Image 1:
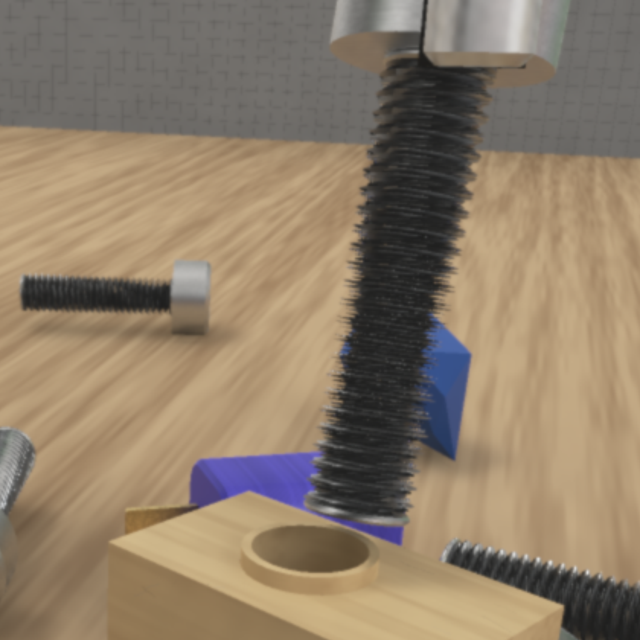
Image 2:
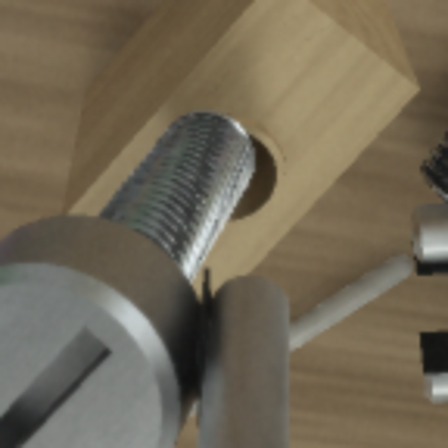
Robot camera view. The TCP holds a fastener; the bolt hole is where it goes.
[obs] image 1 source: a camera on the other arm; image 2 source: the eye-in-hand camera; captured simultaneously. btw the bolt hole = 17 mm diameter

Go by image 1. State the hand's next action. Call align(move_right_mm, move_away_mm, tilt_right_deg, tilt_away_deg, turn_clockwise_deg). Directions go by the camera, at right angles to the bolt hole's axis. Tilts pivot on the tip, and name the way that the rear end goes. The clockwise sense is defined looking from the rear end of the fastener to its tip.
align(-6.1, -3.4, -5, -14, 0)
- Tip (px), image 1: (355, 515)
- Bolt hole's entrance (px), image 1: (310, 548)
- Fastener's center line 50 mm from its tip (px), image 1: (421, 161)
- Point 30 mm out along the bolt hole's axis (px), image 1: (326, 345)
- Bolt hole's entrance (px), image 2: (226, 175)
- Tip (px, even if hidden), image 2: (209, 153)
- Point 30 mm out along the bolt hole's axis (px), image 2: (231, 271)
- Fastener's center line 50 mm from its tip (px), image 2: (118, 286)
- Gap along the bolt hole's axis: 4.3 mm
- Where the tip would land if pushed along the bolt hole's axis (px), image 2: (208, 142)
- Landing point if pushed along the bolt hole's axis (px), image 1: (353, 542)
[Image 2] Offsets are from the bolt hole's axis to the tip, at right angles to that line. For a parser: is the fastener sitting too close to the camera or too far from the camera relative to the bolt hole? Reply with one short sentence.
It is too close to the camera.
